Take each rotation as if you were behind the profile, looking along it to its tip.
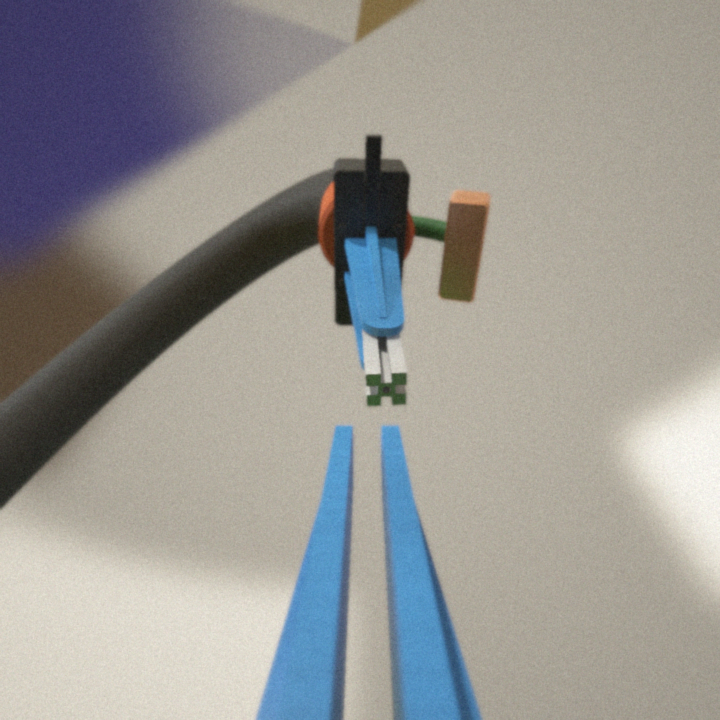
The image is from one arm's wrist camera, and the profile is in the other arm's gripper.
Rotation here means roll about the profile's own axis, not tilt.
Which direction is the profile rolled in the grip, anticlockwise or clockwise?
clockwise
